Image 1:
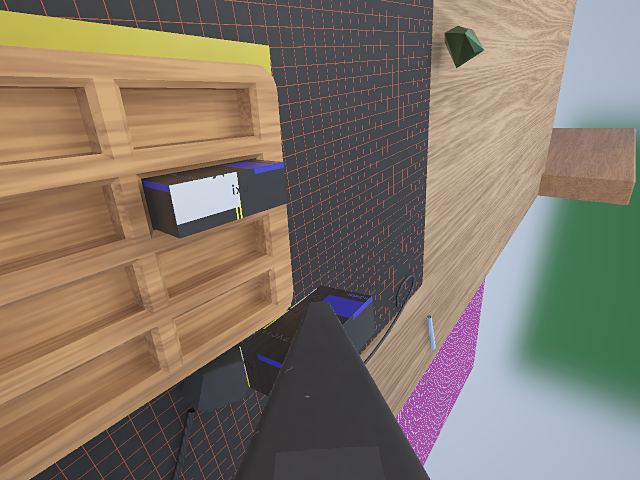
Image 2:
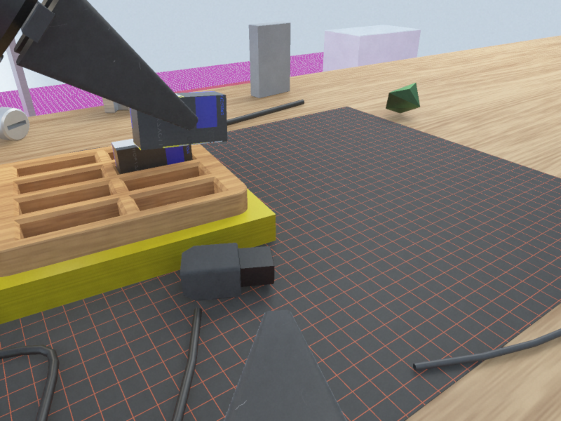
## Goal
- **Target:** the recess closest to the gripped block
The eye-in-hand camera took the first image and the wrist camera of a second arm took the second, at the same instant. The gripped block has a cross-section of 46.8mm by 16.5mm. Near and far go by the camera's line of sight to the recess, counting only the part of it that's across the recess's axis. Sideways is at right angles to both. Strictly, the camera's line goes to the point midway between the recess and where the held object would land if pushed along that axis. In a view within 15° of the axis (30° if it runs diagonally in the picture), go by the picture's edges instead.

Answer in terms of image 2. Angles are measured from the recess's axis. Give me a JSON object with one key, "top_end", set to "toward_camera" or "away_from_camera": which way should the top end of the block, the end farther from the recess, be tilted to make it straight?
{"top_end": "toward_camera"}

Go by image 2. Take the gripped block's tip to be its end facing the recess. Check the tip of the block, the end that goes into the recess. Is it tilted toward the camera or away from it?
Toward the camera

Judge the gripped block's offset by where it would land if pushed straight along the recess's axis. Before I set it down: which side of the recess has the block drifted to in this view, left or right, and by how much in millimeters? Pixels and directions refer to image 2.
Right, 4.4 millimeters

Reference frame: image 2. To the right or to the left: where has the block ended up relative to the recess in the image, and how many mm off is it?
To the right, 4.4 mm

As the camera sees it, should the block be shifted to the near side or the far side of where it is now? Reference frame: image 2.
the near side

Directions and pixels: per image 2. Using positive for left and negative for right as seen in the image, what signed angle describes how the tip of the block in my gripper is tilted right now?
3°

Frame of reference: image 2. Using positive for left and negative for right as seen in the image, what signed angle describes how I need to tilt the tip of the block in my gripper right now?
-3°

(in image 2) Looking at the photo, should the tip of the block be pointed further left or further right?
It should be pointed further right.
